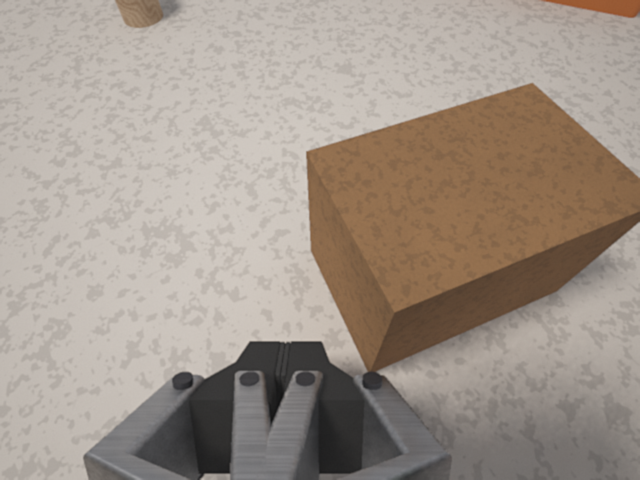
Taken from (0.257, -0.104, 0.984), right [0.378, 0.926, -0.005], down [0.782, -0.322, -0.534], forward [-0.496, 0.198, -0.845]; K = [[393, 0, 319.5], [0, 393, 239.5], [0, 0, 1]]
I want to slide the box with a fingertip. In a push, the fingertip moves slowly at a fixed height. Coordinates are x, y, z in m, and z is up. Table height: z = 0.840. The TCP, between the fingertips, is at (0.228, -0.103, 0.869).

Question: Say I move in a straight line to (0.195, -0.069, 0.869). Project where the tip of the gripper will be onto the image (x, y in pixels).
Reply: (349, 244)

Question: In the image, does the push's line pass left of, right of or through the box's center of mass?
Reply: Left of it

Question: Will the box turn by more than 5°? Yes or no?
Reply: Yes

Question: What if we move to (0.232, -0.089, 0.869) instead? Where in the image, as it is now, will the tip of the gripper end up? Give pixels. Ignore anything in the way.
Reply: (336, 367)

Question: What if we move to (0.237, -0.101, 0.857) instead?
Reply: (305, 412)

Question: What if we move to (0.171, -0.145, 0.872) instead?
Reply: (106, 258)

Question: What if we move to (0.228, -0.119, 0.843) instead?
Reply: (245, 412)
